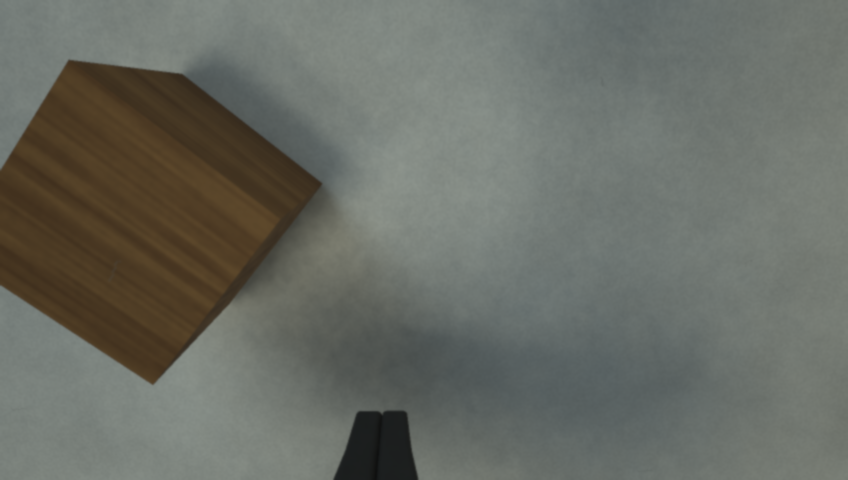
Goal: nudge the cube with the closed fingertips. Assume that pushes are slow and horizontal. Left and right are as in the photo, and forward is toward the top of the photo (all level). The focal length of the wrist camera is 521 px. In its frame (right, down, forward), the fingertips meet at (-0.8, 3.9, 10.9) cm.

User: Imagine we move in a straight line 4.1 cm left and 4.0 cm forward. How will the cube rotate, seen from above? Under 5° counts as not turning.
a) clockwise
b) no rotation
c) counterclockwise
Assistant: b

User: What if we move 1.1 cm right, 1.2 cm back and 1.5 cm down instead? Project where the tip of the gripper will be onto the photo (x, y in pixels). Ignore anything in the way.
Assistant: (433, 432)
